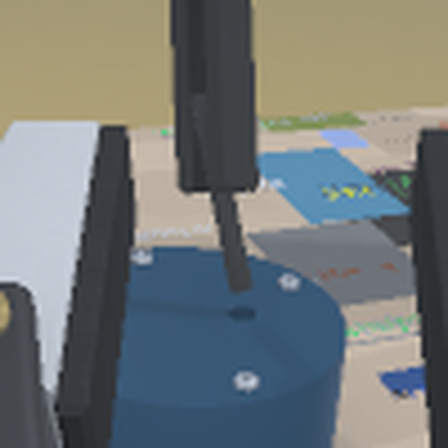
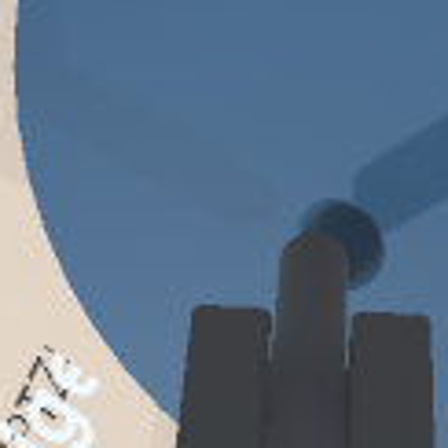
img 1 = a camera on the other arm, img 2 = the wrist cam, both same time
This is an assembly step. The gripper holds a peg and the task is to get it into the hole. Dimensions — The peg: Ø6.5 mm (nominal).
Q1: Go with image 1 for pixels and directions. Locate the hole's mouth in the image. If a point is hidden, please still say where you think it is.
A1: (241, 312)

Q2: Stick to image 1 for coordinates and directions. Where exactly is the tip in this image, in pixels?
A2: (241, 289)

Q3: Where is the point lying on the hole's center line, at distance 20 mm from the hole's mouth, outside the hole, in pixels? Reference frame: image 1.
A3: (246, 246)

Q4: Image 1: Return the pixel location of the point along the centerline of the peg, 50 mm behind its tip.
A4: (204, 107)

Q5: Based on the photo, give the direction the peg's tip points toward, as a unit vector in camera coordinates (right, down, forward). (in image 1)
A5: [0.19, 0.95, 0.23]

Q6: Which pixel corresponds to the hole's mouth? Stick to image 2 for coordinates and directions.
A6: (339, 245)

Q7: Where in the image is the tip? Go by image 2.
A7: (313, 264)

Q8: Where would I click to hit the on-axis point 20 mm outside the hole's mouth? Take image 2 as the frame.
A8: (260, 312)

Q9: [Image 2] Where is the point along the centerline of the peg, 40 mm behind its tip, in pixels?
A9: (305, 440)

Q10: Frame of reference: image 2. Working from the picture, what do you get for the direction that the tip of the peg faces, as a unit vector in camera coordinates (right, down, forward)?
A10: [0.07, -0.42, 0.91]

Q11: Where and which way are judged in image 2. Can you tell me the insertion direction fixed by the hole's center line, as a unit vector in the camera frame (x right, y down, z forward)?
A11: [0.42, -0.38, 0.83]

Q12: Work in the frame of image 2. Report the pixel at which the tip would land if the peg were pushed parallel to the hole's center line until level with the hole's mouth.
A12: (340, 241)

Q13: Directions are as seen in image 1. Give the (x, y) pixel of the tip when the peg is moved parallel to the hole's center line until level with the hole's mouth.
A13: (240, 312)

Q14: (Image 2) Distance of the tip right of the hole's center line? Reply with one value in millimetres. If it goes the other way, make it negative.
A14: 0.1

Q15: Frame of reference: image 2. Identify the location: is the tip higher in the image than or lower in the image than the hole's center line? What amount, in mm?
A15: Higher, 0.4 mm

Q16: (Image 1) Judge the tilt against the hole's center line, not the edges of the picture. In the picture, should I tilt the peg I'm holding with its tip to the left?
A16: Yes

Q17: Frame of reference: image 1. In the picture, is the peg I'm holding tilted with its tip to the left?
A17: No
